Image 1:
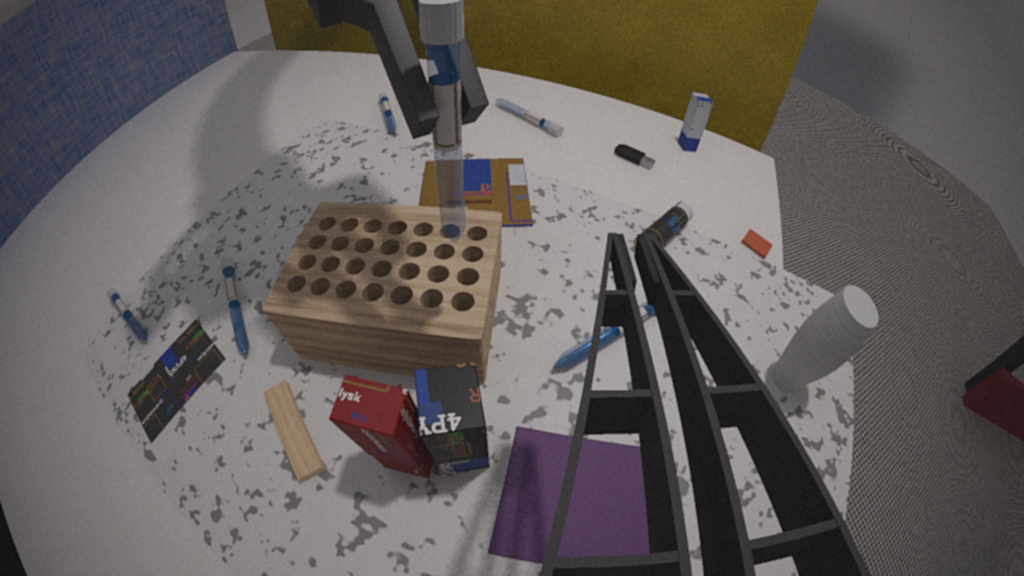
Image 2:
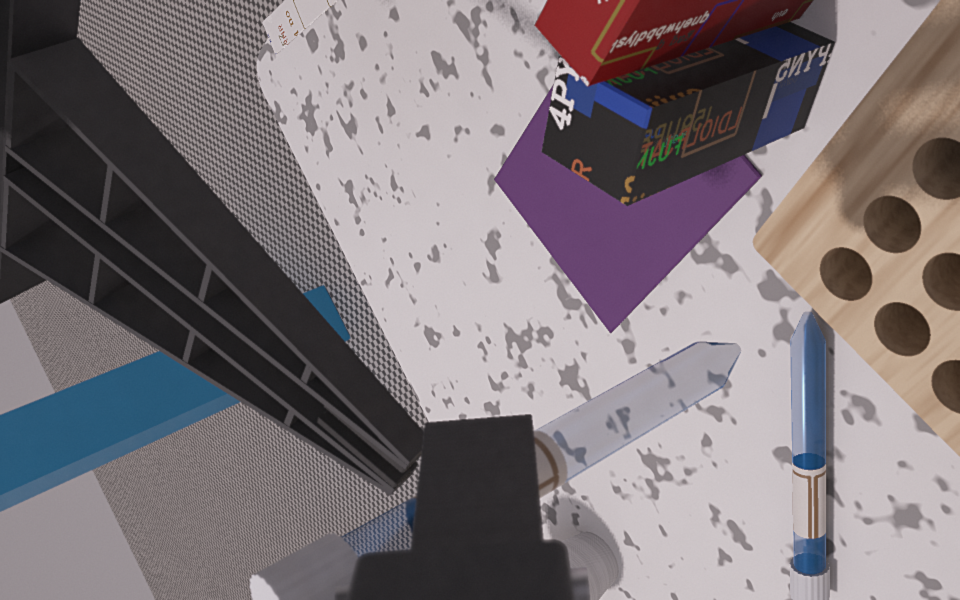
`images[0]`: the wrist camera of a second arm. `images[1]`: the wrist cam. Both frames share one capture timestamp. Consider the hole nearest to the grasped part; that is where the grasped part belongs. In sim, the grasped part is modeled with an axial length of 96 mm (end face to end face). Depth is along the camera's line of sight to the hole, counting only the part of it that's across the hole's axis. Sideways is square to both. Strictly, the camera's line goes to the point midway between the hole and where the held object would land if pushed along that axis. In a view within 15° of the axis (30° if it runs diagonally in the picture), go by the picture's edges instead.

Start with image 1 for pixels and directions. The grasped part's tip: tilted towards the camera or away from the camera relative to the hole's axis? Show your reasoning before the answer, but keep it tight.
Tip at (454, 240)
50 mm back along its center line: (447, 137)
If it were straight, that would be at (444, 134)
The difference has a component of 3.2 px towards the camera
At about 1.54 px/mm, that's 3.2 / 1.54 = 2.1 mm
Its back end leans asin(2.1 / 50) = 2° that way, so its tip points away from the camera
Final answer: away
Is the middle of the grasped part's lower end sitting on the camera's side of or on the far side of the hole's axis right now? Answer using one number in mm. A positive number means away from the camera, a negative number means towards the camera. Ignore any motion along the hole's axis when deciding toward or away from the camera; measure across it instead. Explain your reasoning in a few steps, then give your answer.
Image 1: tip at (454, 240), hole at (462, 301)
Image 2: tip at (735, 349), hole at (845, 274)
Let g be the gap along the axis, d the offset away from image 1's camera, and s the offset to the right in image 1
s ≈ -0.6 mm
In image 1 it looks 25.1 mm out along the axis: 0.58 g + 0.81 d = 25.1
In image 2 it looks 23.1 mm out along the axis: 0.59 g - 0.38 d + 0.72 s = 23.1
Solving: g = 41.0 mm, d = 1.7 mm
Final answer: 1.7
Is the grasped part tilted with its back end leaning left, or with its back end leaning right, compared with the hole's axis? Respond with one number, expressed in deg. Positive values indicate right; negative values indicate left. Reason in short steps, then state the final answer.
Tip at (454, 240)
50 mm back along its center line: (447, 137)
If it were straight, that would be at (444, 134)
The difference has a component of 2.8 px right
At about 3.09 px/mm, that's 2.8 / 3.09 = 0.9 mm
Its back end leans asin(0.9 / 50) = 1° that way, so its tip points left
Final answer: 1
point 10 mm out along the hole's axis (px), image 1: (461, 289)
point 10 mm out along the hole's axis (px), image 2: (819, 290)
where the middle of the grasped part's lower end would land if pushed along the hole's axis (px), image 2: (852, 275)
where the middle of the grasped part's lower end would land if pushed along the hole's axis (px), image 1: (461, 299)
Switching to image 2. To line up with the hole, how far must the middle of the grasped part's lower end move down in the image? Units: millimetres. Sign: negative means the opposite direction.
-1.0
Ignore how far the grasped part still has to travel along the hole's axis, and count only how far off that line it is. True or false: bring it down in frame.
False
